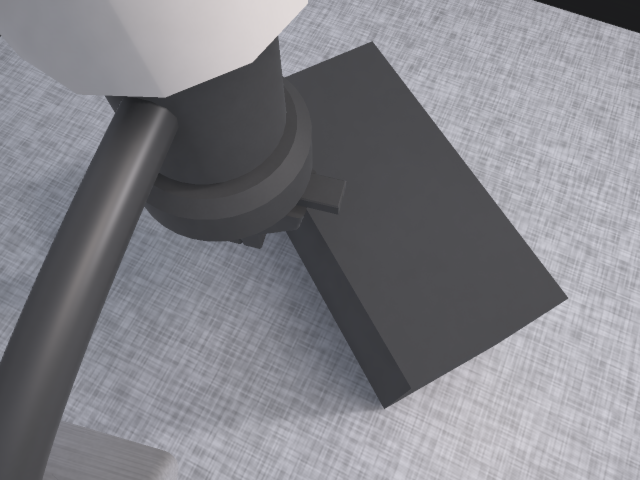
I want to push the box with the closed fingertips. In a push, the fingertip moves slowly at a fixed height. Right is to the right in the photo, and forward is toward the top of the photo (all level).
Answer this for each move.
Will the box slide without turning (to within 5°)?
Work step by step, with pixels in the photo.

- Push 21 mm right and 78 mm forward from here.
Center of mass: [378, 229]
Path: [247, 230] to [294, 96]
Looking along the push, its line passes 59 mm left of the center of mass.
Pushing on the left turns it clockwise.
Answer: No.
